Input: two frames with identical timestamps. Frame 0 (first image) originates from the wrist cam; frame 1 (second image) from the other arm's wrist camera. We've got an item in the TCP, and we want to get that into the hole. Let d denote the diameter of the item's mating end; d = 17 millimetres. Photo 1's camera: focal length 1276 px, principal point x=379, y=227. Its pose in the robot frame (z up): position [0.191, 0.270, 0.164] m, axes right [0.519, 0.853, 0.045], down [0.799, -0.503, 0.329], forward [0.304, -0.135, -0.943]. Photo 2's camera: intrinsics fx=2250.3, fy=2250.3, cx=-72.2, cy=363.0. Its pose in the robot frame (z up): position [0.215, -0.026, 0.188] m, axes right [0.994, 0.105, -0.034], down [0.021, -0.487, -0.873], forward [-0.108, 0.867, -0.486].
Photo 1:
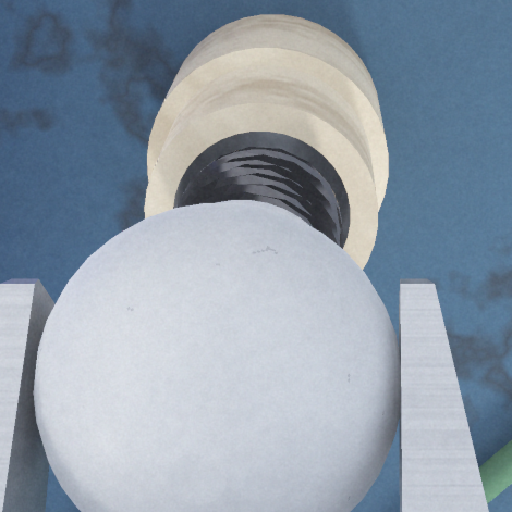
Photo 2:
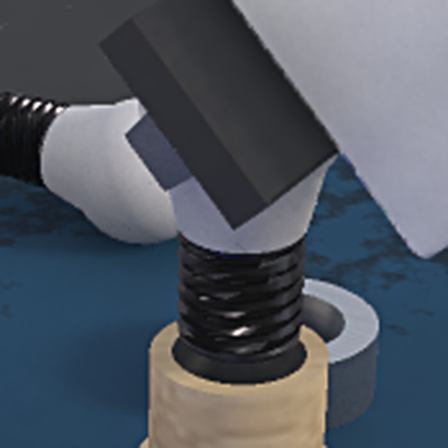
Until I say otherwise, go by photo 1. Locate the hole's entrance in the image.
x=262, y=216
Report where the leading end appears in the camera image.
x=261, y=224
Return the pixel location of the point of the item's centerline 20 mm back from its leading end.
x=241, y=304
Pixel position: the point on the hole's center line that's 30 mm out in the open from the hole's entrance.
x=246, y=336
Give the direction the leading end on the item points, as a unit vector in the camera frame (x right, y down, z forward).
[0.00, -0.35, 0.94]
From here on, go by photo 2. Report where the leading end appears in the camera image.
x=239, y=333
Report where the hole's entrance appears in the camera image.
x=239, y=351
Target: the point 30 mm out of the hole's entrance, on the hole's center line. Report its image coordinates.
x=246, y=147
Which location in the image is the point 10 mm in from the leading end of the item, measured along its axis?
x=241, y=268
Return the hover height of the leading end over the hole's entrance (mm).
3
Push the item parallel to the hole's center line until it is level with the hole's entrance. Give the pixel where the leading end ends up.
x=238, y=351
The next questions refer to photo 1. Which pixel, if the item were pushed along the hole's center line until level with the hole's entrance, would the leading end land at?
x=262, y=215
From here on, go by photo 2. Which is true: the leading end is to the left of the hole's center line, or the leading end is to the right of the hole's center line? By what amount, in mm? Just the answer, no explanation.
0 mm
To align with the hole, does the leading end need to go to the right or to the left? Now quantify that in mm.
0 mm
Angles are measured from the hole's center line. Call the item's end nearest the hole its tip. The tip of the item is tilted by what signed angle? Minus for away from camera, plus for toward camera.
-3°
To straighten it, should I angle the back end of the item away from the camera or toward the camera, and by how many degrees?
Away from the camera, 3 degrees
